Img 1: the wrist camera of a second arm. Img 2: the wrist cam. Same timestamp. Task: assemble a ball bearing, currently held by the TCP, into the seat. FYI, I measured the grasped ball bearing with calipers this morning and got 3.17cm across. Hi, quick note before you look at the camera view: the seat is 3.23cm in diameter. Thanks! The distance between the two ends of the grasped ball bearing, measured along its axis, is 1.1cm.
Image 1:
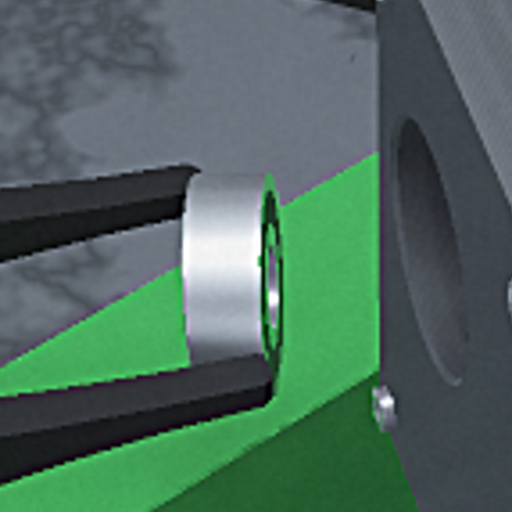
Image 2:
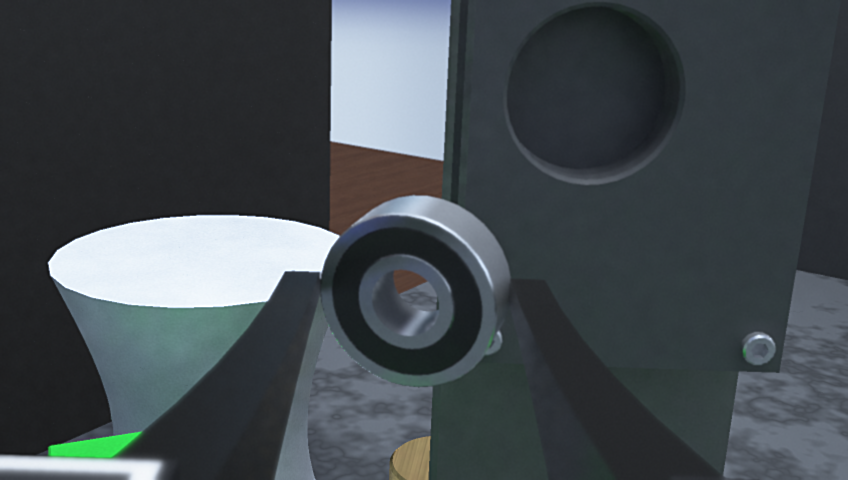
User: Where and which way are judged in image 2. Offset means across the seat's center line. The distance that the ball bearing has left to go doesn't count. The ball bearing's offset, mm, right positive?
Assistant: -32 mm

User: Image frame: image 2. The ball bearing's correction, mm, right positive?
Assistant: 32 mm

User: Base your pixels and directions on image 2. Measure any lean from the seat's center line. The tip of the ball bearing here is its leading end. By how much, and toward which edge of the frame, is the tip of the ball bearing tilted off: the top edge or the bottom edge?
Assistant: 2° toward the top edge

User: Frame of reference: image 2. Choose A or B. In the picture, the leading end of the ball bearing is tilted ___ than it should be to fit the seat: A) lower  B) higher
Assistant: B

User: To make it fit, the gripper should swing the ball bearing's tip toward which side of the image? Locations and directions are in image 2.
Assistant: Left

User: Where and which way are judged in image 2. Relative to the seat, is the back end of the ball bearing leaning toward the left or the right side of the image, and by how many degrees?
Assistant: Toward the left side, 19 degrees

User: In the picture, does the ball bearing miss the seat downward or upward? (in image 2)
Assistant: It misses downward in the picture.
